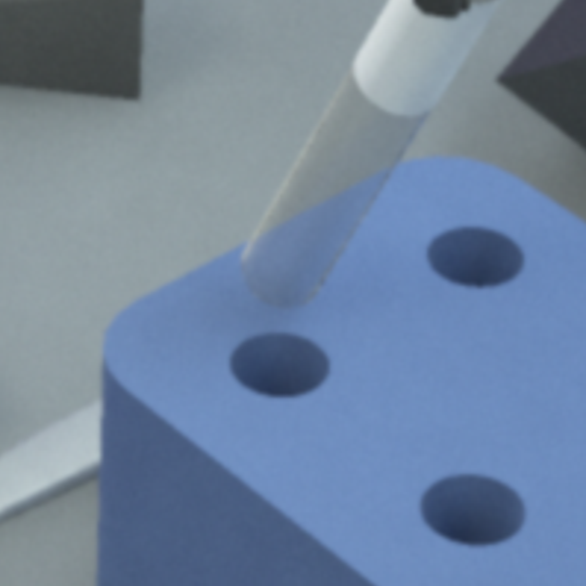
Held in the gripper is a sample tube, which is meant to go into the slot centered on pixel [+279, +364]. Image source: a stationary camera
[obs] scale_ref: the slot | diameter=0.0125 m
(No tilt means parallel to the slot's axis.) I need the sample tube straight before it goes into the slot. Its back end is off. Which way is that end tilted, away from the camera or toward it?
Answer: Toward the camera.
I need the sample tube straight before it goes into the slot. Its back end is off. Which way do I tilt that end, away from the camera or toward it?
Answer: Away from the camera.
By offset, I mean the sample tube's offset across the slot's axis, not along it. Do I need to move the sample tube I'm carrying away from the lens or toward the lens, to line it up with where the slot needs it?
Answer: I need to move it toward the lens.
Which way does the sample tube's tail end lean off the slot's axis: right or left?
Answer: Right
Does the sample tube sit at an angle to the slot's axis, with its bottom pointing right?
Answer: No
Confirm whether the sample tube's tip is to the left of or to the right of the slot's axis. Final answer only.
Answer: Left
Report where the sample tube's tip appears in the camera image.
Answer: (278, 276)
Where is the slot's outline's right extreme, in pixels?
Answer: (330, 368)
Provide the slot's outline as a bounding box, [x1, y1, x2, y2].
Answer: [229, 332, 330, 397]
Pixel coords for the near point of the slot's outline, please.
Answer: (277, 397)
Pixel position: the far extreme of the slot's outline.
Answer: (282, 332)
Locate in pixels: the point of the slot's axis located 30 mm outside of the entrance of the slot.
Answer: (293, 173)
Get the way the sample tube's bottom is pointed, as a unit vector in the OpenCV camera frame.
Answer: [-0.23, 0.50, 0.83]
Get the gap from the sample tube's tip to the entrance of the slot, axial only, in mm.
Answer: 4.5 mm
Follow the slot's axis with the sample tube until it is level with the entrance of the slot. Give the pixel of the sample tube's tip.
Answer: (276, 303)
